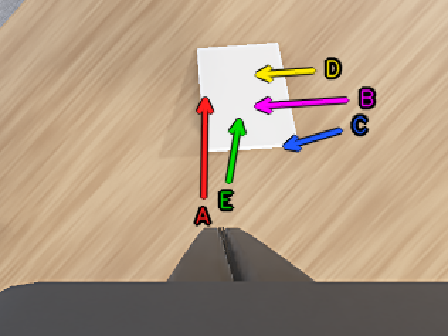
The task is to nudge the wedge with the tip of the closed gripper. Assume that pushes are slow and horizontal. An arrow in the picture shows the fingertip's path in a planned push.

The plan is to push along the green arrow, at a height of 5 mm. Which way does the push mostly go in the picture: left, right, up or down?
up

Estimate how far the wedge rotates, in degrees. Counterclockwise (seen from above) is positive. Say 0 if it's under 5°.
0
